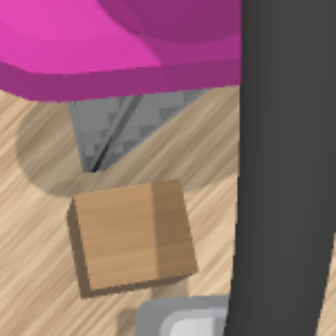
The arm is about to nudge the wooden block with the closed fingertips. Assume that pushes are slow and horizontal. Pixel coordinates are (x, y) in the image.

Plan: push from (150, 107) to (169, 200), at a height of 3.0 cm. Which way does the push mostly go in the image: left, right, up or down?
down

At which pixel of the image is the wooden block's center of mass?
(127, 242)

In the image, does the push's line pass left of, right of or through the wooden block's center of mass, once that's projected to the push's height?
Right of it

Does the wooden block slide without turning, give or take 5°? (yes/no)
no
